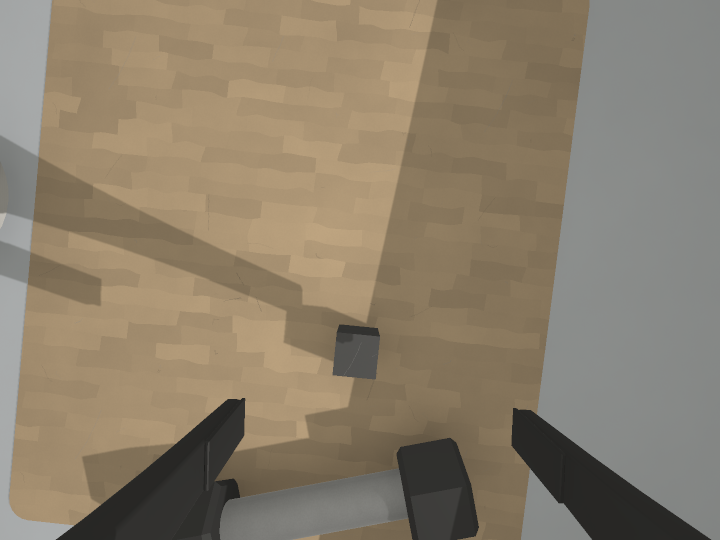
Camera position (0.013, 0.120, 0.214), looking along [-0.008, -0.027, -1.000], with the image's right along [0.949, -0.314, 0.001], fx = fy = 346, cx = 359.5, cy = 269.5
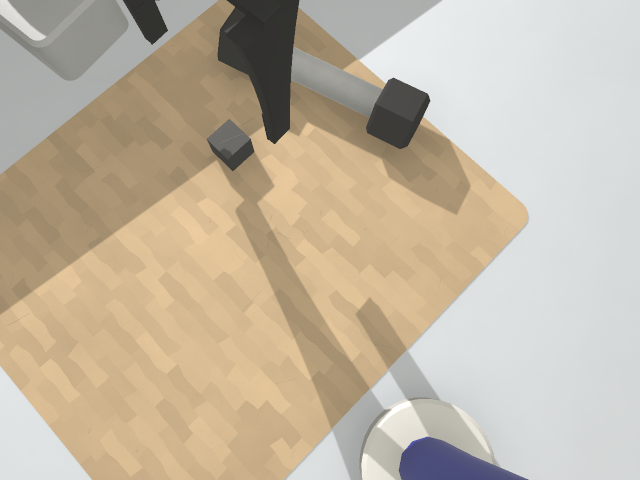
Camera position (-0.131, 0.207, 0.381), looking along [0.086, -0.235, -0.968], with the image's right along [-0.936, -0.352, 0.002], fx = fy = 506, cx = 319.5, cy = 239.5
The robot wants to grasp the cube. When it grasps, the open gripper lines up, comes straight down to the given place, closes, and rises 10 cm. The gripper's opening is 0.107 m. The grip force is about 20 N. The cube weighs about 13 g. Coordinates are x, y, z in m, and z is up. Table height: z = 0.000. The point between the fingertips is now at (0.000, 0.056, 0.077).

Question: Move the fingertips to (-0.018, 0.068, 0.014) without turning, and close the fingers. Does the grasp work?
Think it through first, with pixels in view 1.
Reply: Open fingertips: (244, 357) and (427, 364)
Their height above the table: 0.014 m
Way in: clear.
The fingers overlap it by 0.010 m from their tips.
Width at the pads: 0.023 m
Once gripped, the pads press on it head-on.
Weight: about 13 g
Center of mass: (356, 350), 0.007 m horizontally from the middle of where it's gripped
The pads can hold that.
Answer: Yes.
